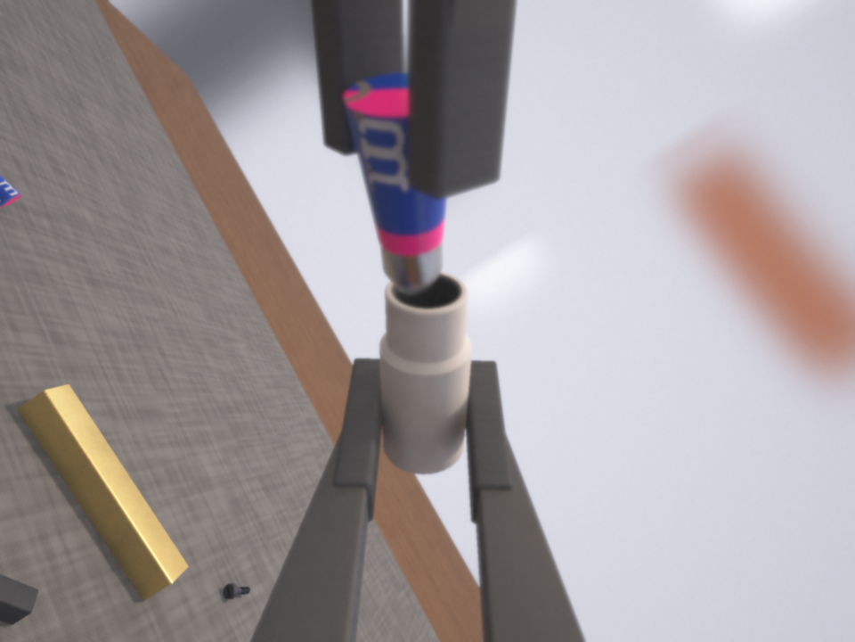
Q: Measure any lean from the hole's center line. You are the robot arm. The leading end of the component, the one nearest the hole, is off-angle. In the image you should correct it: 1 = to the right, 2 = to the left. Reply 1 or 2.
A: 2

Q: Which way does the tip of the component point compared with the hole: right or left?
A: Right

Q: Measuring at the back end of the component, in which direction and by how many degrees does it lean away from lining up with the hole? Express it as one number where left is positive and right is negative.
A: +3°

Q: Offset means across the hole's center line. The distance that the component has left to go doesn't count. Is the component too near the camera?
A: Yes

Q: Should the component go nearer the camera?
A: No

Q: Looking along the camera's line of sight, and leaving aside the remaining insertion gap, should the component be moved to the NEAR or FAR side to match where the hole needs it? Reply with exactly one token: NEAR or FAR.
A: FAR

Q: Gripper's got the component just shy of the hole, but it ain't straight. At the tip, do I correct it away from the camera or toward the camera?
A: Toward

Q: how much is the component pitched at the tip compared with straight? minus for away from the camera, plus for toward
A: -8°

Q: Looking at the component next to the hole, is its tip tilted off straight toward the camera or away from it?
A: Its tip is tilted off away from the camera.

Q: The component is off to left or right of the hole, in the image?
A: Left

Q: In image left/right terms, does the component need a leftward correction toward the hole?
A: No
